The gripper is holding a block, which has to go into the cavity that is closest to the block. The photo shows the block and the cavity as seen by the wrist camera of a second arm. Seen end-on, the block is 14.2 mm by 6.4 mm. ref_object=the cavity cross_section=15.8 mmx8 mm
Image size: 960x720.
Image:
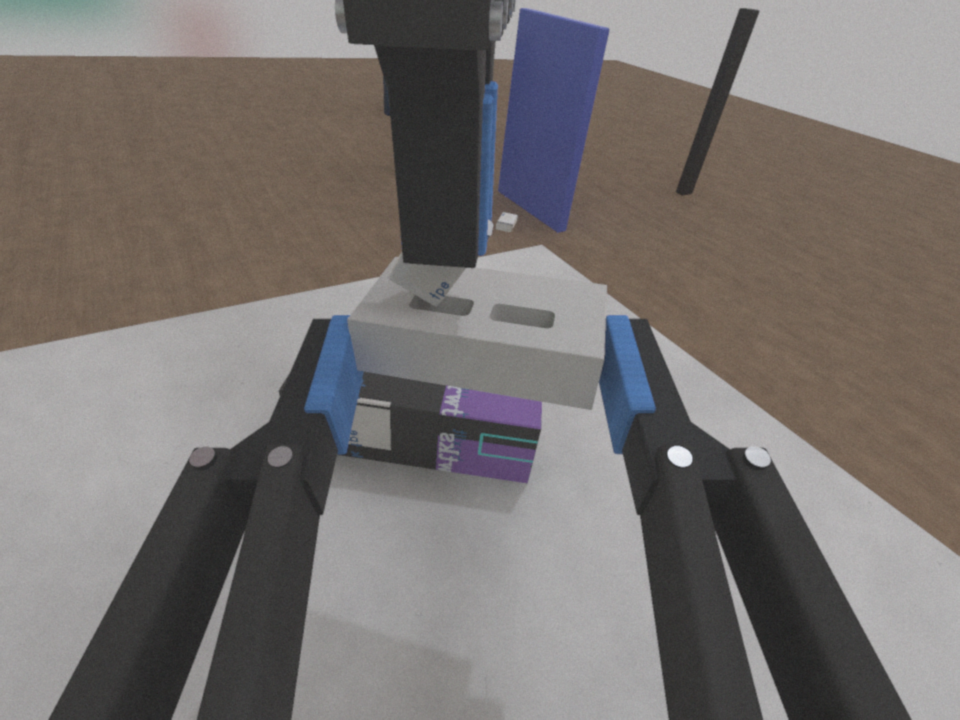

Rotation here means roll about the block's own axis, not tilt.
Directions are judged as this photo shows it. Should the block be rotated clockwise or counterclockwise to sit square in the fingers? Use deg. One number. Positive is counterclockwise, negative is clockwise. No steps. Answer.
-1
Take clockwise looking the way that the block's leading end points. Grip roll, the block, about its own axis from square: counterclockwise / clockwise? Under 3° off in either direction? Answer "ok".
ok
